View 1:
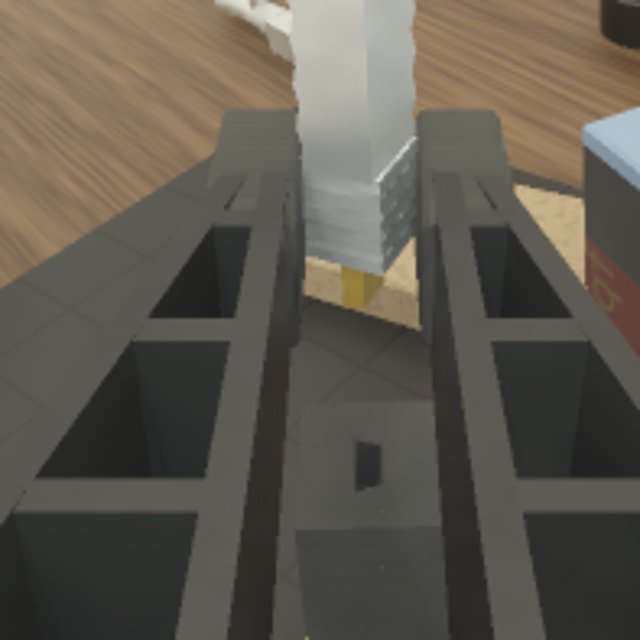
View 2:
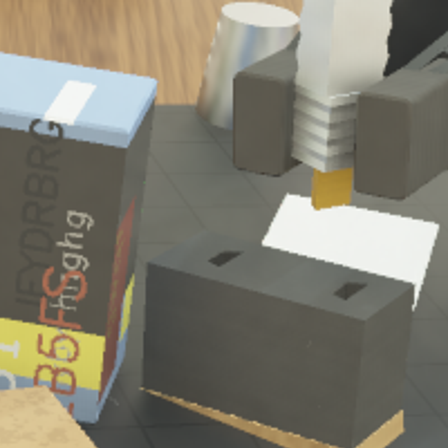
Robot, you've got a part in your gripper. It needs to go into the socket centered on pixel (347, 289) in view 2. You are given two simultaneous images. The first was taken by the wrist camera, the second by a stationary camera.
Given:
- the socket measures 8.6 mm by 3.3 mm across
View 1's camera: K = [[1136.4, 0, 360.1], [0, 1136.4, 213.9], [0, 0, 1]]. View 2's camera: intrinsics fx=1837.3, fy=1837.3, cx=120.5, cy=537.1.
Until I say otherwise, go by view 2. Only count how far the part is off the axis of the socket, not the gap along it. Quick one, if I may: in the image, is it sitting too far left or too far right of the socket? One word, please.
left

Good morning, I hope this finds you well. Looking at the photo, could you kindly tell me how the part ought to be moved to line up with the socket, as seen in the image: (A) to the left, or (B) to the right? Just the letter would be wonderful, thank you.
B

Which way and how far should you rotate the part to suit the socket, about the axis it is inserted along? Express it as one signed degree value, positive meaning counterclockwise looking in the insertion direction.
+26.1°

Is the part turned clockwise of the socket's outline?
Yes.

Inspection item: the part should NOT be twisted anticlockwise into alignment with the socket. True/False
False

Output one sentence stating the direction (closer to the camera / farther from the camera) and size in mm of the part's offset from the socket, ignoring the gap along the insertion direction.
The part is 9 mm closer to the camera.
